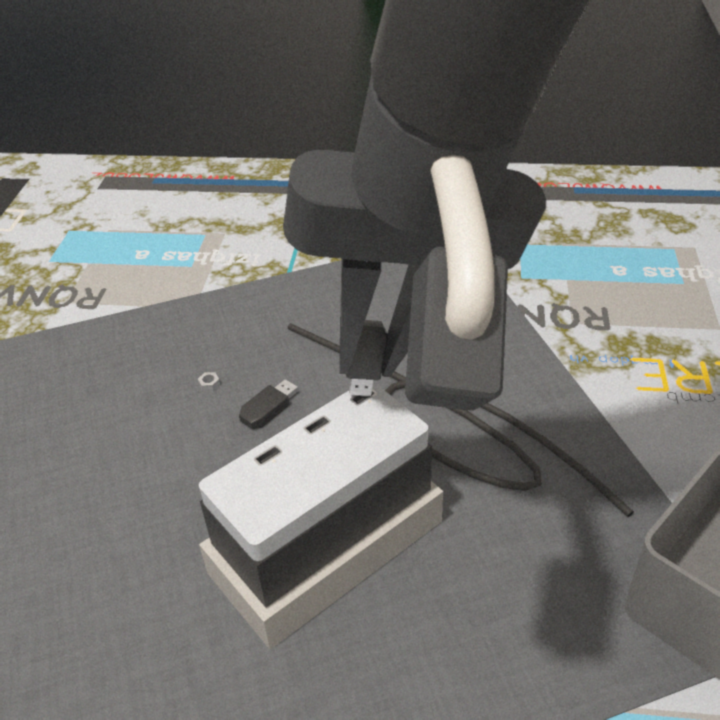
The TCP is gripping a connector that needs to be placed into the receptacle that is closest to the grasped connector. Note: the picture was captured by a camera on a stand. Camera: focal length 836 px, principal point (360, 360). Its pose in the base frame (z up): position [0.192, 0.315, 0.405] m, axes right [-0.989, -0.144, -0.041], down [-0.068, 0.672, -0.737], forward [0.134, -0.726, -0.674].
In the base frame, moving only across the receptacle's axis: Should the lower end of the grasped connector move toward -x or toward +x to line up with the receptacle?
-x
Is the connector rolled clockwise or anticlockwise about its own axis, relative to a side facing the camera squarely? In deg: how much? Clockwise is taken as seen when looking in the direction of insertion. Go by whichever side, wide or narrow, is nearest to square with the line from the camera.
Anticlockwise, 10 degrees
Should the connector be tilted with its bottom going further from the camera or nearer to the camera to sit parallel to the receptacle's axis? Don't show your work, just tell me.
Further
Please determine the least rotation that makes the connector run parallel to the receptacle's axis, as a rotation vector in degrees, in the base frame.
[-12, 8, 0]
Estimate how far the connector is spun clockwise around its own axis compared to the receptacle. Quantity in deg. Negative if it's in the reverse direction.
35
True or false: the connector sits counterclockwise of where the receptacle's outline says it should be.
False.
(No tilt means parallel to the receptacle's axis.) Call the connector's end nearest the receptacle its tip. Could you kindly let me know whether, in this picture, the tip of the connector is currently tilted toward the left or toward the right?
The tip is tilted toward the left.
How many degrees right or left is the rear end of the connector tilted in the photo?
10° right.
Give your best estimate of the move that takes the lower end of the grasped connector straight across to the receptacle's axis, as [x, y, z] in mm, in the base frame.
[-2.0, 0.8, 0.0]
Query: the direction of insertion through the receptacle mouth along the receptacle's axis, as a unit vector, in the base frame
[0.00, 0.00, -1.00]
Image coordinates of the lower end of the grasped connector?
(359, 393)
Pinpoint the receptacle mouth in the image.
(363, 396)
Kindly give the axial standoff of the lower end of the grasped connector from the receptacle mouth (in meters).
0.0016 m
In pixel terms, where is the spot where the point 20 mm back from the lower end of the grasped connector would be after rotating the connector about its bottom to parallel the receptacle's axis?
(358, 366)
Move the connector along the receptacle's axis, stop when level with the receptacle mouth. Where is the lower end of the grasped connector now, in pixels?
(359, 395)
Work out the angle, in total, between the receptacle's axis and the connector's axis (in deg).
15 degrees
